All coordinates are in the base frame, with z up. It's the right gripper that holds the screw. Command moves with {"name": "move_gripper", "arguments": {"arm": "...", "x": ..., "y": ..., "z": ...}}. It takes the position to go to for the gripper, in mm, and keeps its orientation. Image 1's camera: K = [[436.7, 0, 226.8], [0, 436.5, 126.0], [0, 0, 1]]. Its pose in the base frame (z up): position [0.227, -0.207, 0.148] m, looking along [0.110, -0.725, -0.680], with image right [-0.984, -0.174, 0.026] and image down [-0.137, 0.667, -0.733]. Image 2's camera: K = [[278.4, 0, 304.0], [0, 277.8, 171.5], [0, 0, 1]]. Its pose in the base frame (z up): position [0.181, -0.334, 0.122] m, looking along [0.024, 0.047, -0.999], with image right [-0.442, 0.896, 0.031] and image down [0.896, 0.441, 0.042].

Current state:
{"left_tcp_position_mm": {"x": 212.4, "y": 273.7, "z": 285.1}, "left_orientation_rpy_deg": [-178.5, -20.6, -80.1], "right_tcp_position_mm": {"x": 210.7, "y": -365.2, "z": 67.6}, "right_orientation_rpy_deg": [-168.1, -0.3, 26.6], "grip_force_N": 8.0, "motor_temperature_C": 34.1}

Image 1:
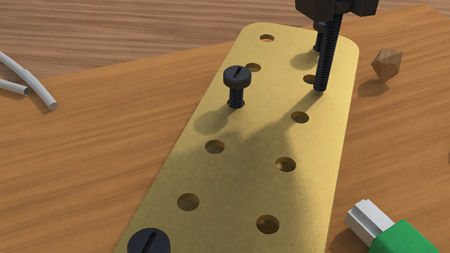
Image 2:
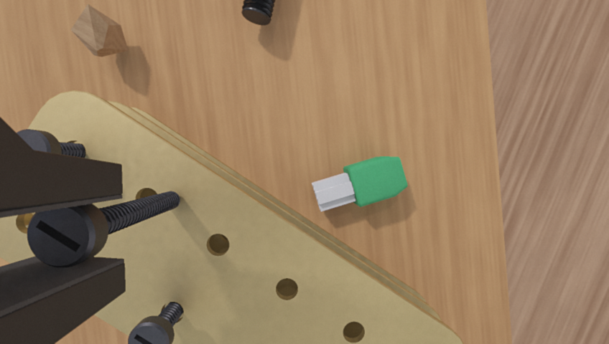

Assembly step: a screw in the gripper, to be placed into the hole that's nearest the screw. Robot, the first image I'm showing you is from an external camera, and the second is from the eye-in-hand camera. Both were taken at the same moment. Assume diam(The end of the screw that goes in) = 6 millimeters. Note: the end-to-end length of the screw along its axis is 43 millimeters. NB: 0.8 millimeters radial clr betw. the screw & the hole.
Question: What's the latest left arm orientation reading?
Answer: [-178.5, -20.6, -80.1]

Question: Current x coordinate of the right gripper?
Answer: 210.7 mm

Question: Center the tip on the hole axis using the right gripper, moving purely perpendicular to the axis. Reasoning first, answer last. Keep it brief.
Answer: Now at {"x": 210.7, "y": -365.2, "z": 67.6}
Move by {"x": 3.7, "y": -7.7, "z": 0.0}
x: 210.7 + 3.7 = 214.4
y: -365.2 - 7.7 = -372.9
z: 67.6 + 0.0 = 67.6
So: {"name": "move_gripper", "arguments": {"arm": "right", "x": 214.4, "y": -372.9, "z": 67.6}}
